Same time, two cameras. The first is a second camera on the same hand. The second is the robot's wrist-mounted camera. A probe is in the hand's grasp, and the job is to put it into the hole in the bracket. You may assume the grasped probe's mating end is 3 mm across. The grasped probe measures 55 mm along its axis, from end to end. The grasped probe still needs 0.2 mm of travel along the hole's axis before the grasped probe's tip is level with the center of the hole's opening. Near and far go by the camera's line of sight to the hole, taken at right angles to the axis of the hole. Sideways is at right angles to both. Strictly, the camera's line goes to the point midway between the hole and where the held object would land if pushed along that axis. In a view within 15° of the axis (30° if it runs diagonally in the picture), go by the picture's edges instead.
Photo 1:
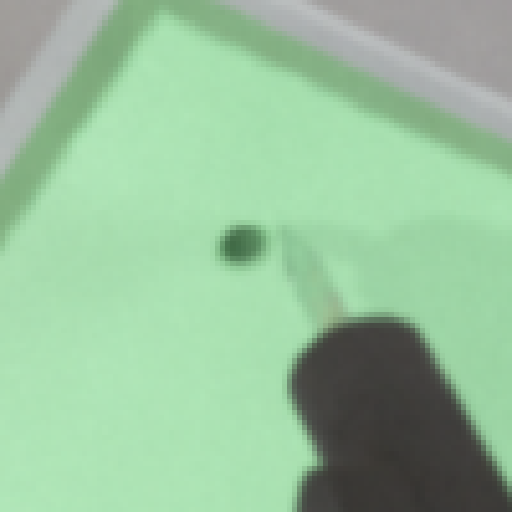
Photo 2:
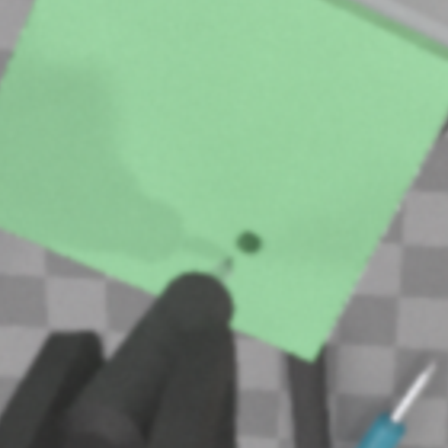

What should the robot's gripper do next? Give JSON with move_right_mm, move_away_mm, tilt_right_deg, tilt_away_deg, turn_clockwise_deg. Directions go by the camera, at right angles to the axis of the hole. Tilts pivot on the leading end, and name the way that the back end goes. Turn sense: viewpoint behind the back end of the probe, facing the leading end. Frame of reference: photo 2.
{"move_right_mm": 1.7, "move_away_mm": -2.8, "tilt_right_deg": 7, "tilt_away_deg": 1, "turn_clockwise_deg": 0}
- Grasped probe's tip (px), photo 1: (282, 227)
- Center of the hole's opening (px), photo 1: (244, 248)
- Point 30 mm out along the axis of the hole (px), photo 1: (341, 505)
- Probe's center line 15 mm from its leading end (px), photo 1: (348, 353)
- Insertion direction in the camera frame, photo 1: [-0.03, -0.61, 0.79]
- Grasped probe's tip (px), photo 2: (231, 257)
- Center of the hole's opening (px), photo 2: (248, 244)
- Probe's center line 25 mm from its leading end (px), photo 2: (179, 332)
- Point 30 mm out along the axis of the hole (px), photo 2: (211, 349)
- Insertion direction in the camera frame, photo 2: [-0.03, -0.33, 0.94]
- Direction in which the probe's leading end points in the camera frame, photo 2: [0.07, -0.26, 0.96]
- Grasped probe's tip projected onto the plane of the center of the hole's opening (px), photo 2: (231, 257)
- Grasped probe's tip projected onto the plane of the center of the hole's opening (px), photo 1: (281, 225)

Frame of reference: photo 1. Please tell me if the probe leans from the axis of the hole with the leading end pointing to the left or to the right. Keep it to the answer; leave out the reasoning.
Left

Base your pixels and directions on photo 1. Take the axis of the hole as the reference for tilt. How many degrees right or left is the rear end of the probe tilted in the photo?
3.6° right.

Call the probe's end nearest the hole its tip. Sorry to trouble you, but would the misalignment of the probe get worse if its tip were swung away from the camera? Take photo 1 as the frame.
No

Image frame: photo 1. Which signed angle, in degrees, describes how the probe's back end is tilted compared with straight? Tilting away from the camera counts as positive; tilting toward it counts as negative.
+5.9°

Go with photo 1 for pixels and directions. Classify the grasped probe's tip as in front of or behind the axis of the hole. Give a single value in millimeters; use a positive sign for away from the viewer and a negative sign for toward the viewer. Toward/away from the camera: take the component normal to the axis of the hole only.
-0.7
